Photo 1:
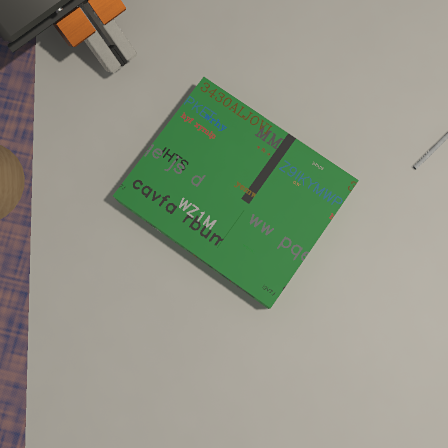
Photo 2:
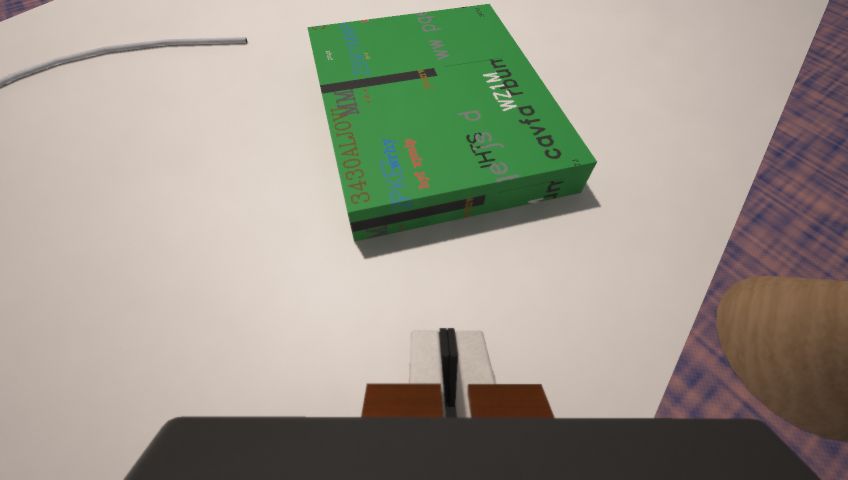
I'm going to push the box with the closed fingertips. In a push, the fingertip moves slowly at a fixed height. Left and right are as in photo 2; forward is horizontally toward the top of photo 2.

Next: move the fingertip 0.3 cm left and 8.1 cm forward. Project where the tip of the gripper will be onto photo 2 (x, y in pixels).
[435, 176]

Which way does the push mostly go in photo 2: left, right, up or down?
up

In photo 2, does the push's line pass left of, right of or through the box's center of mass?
Through it

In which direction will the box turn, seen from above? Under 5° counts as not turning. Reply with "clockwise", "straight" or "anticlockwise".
straight

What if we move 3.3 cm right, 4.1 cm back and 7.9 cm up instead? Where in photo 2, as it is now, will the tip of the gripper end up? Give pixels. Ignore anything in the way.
[748, 473]
